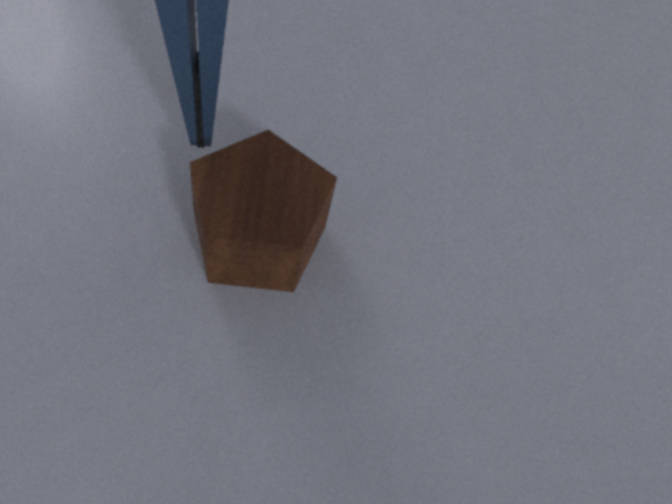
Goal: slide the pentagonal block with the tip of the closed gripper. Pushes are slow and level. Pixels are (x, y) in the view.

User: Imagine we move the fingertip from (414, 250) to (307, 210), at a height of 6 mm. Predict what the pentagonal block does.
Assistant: It slides, and turns counterclockwise by about 20° (seen from above).
